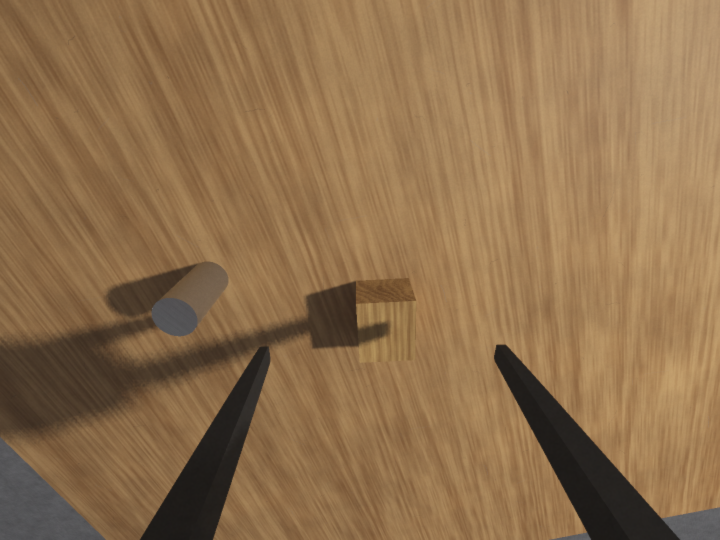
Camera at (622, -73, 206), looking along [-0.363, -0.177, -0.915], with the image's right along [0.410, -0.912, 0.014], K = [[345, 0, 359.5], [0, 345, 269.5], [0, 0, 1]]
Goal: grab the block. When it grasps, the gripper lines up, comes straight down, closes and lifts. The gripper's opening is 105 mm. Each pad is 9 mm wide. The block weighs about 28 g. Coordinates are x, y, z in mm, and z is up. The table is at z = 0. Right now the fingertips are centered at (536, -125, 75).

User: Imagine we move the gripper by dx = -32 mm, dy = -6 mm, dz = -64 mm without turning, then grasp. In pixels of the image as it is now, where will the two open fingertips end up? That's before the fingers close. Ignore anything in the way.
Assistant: (285, 332) and (441, 331)

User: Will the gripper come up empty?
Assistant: No
